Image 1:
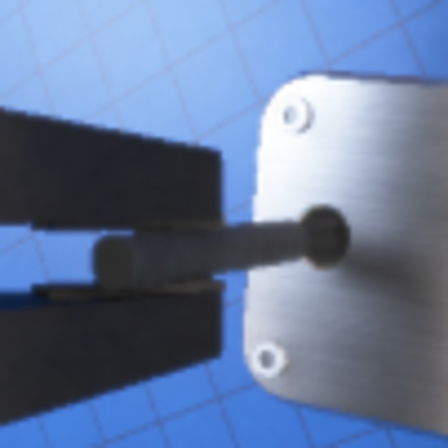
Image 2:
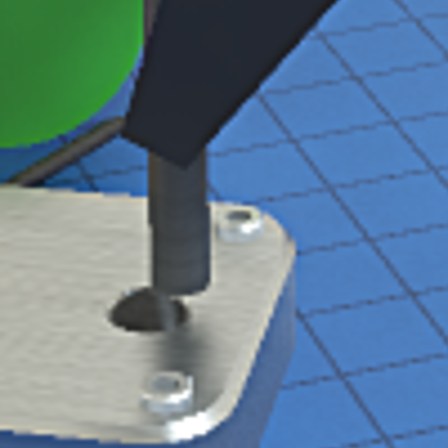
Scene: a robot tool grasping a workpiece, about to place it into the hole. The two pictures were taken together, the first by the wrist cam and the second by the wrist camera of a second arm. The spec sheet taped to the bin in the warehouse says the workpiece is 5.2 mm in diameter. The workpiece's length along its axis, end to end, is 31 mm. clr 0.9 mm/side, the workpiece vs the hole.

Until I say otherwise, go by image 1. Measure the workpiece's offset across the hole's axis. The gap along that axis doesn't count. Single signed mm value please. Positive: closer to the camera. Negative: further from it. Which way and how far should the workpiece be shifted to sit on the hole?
2.8
